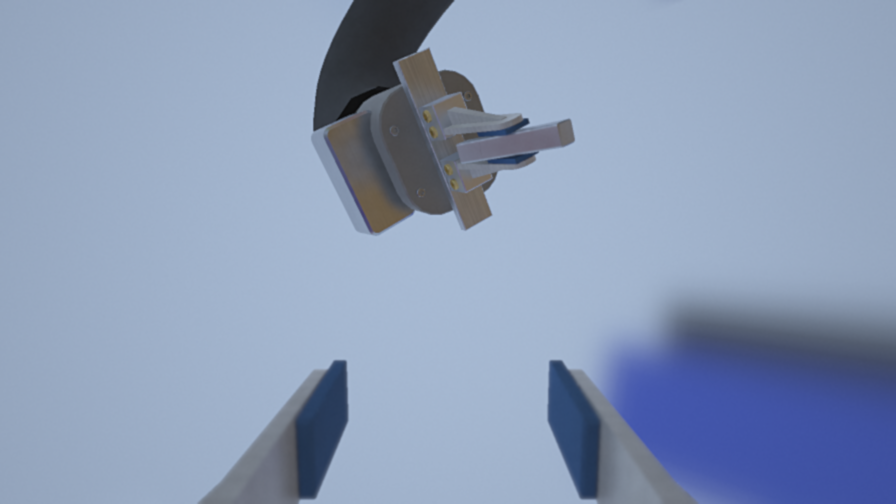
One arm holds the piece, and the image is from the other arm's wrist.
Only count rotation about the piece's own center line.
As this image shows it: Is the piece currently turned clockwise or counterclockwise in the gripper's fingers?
clockwise
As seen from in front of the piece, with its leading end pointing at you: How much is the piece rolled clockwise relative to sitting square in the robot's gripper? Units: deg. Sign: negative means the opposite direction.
+8
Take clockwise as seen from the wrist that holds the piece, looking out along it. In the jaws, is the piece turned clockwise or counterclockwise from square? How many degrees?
counterclockwise, 8°
